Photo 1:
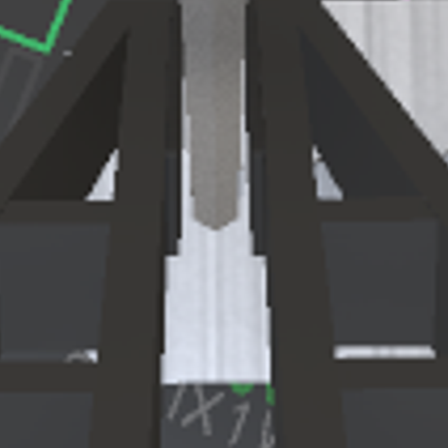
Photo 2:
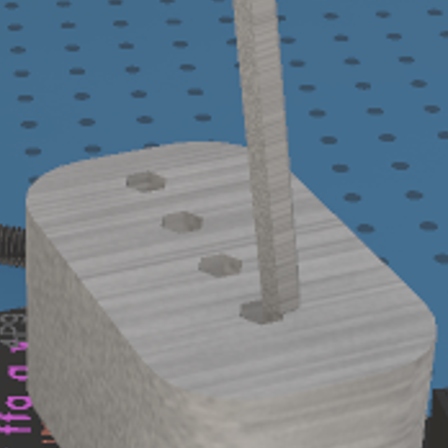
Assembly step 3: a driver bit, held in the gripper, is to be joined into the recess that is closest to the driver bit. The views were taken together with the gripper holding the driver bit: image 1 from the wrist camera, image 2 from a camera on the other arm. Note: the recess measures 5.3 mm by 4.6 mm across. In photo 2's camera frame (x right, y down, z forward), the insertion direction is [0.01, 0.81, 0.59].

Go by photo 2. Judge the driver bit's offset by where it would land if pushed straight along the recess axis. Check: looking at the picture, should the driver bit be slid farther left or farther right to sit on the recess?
Farther left

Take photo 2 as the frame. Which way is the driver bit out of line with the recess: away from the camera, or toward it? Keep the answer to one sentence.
It is out of line away from the camera.

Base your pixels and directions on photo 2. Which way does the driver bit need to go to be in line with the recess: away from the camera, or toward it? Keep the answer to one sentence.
It needs to go toward the camera.

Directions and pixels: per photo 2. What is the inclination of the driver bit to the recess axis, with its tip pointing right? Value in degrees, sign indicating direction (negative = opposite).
+8

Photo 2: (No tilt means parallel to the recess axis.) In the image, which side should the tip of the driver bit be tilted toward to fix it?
Left

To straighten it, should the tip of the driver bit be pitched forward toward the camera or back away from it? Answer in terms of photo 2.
The tip should be pitched forward toward the camera.
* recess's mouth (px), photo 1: (216, 180)
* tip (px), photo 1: (215, 206)
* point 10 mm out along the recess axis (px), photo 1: (214, 168)
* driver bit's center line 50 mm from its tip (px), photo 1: (213, 17)
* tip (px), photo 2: (282, 304)
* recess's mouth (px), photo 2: (261, 311)
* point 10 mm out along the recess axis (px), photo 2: (267, 230)
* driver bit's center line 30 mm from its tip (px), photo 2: (259, 52)
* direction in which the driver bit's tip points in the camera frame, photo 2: [0.15, 0.78, 0.61]
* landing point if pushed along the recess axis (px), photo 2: (281, 308)
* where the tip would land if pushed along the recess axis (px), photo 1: (215, 207)
